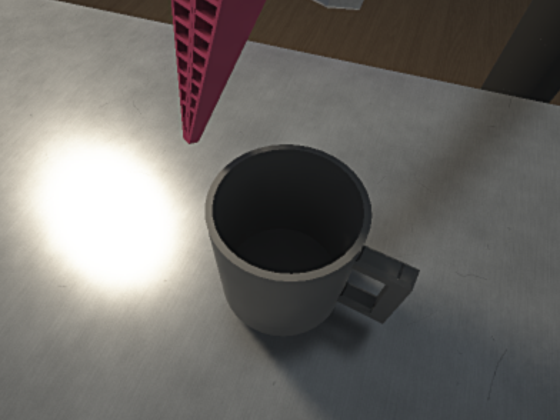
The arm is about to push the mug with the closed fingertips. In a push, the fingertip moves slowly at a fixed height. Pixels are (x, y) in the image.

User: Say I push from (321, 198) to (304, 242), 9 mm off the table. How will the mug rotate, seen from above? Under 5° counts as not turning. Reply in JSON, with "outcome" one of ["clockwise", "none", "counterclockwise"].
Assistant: {"outcome": "none"}

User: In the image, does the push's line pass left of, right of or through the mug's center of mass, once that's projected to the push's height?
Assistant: Through it

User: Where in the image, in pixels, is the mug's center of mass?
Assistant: (292, 257)

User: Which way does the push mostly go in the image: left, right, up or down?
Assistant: down
